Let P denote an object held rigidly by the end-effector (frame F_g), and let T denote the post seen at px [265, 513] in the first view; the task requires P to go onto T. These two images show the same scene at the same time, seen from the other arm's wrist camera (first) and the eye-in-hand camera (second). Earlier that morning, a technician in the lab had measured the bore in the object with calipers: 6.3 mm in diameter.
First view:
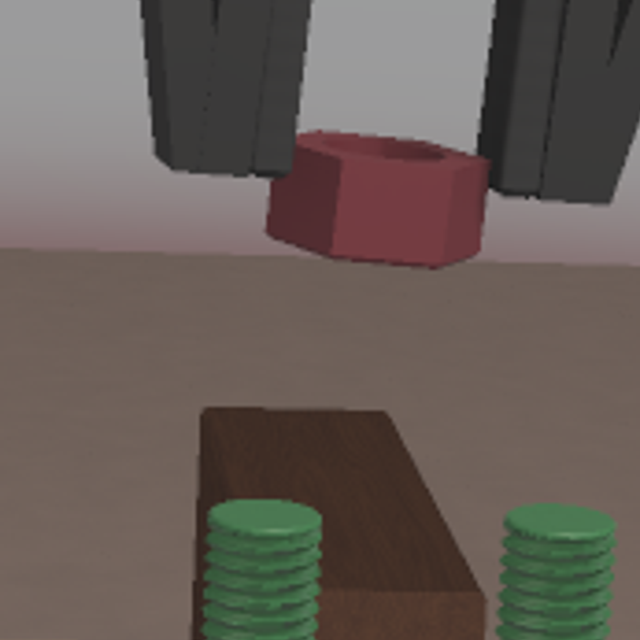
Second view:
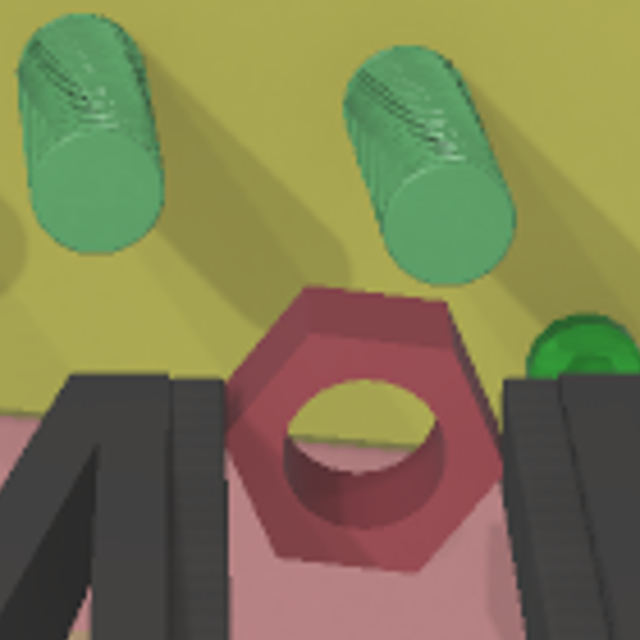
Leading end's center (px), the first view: (372, 248)
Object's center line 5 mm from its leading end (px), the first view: (384, 151)
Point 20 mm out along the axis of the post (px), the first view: (284, 123)
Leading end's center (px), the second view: (358, 400)
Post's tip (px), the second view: (450, 226)
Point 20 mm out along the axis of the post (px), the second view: (520, 419)
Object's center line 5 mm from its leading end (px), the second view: (364, 454)
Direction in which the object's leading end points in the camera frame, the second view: [0.00, -0.32, 0.95]
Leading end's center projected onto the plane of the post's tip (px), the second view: (324, 273)
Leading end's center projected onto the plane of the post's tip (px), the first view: (358, 500)

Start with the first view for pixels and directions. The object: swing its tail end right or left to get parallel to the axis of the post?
Left

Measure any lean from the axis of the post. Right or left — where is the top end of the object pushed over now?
It is pushed over to the right.

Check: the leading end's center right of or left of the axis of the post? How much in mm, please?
4.7 mm right

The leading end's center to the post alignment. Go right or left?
Left

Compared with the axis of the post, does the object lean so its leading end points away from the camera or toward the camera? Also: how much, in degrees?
2° toward

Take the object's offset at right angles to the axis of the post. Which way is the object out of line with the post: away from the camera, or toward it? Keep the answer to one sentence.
It is out of line away from the camera.
